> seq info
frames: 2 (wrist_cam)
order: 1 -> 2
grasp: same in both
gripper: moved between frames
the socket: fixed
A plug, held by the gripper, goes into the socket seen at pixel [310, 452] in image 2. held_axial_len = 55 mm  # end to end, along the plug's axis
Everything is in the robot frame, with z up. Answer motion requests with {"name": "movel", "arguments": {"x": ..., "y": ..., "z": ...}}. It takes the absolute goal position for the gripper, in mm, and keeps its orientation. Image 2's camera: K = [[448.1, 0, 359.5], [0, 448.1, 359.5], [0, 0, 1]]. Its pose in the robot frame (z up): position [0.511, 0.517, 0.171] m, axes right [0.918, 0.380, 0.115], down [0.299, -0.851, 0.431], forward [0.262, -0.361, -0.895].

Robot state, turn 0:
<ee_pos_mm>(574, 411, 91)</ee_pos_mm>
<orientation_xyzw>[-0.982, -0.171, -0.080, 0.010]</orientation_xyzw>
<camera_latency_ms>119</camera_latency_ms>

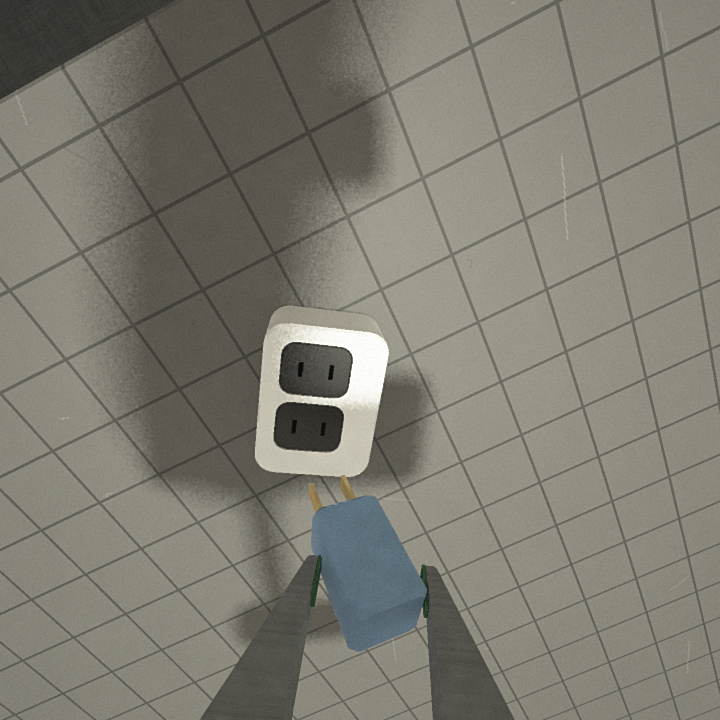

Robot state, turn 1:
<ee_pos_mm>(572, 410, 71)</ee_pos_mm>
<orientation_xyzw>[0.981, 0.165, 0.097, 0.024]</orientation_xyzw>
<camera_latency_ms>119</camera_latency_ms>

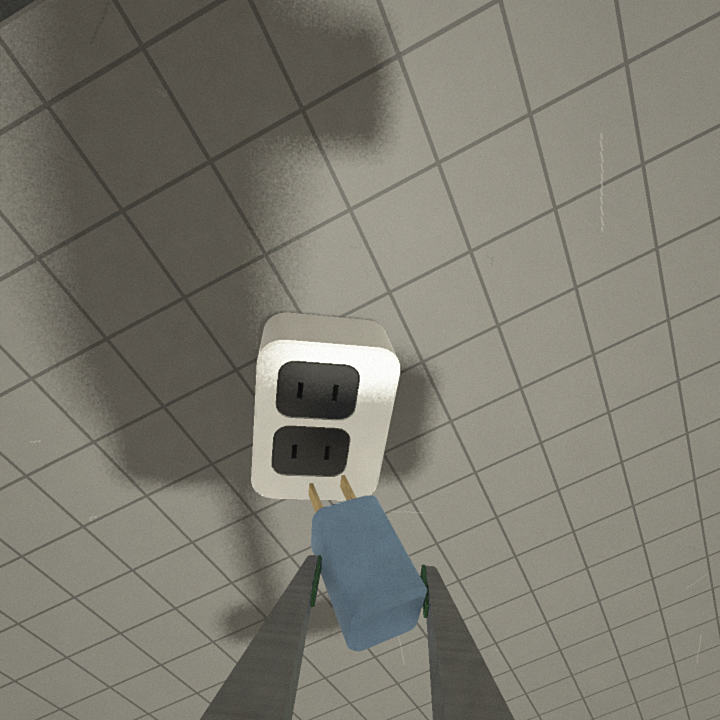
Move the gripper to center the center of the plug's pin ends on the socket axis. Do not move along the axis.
{"name": "movel", "arguments": {"x": 564, "y": 416, "z": 71}}
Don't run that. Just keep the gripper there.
{"name": "movel", "arguments": {"x": 572, "y": 410, "z": 71}}
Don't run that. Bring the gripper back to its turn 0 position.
{"name": "movel", "arguments": {"x": 574, "y": 411, "z": 91}}
